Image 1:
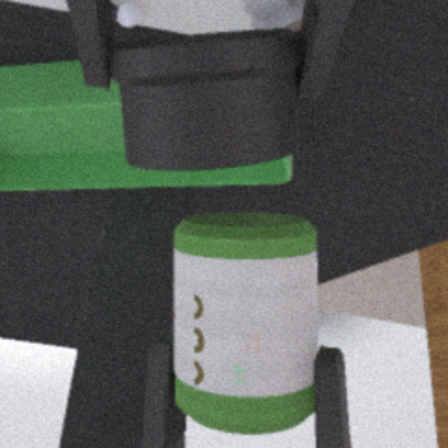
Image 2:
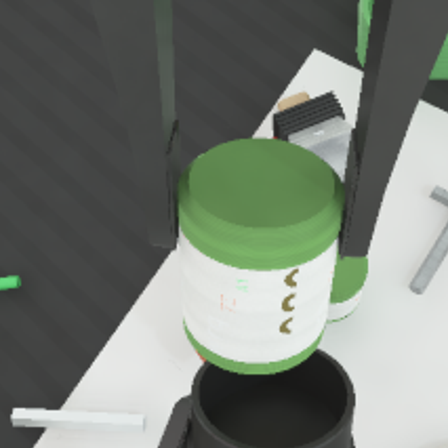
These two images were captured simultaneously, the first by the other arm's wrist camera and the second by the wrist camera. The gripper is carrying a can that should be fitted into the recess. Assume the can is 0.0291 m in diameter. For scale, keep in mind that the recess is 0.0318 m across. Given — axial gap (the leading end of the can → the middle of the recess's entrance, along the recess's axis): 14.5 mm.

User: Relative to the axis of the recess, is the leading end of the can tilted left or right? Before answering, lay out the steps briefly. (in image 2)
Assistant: Leading end at (253, 323)
30 mm back along its center line: (259, 213)
If it were straight, that would be at (255, 199)
The difference has a component of 5.1 px right
At about 5.51 px/mm, that's 5.1 / 5.51 = 0.9 mm
Its tail end leans asin(0.9 / 30) = 2° that way, so its leading end points left
Answer: Left
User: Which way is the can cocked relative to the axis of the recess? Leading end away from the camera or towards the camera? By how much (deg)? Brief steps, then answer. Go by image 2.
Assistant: Leading end at (253, 323)
30 mm back along its center line: (259, 213)
If it were straight, that would be at (255, 199)
The difference has a component of 12.8 px towards the camera
At about 2.87 px/mm, that's 12.8 / 2.87 = 4.5 mm
Its tail end leans asin(4.5 / 30) = 9° that way, so its leading end points away from the camera
Answer: 9° away
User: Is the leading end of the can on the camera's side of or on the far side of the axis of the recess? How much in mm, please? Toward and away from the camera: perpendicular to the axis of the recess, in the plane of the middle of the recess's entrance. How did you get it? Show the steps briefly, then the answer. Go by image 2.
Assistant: Image 2: leading end at (253, 323), recess at (272, 390)
Image 1: leading end at (244, 219), recess at (212, 154)
Let g be the gap along the axis, d the offset away from image 2's camera, and s the offset to the right in image 2
s ≈ -4.4 mm
In image 2 it looks 13.4 mm out along the axis: 0.7 g + 0.71 d + 0.01 s = 13.4
In image 1 it looks 13.9 mm out along the axis: 0.99 g - 0.15 d - 0.05 s = 13.9
Solving: g = 14.5 mm, d = 4.6 mm
Answer: 4.6 mm to the far side
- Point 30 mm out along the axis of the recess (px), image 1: (224, 299)
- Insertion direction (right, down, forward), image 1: [-0.08, -1.00, -0.05]
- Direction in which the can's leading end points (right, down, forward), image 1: [0.00, -1.00, 0.08]
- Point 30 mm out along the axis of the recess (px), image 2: (276, 278)
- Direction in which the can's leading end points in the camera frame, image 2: [-0.02, 0.72, 0.69]
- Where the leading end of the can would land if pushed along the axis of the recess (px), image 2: (252, 374)
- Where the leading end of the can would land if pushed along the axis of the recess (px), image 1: (239, 150)
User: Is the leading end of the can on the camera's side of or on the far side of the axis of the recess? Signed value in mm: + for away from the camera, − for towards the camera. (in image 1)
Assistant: 3.1
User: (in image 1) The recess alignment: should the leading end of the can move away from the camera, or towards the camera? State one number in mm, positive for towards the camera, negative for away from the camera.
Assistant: 3.1
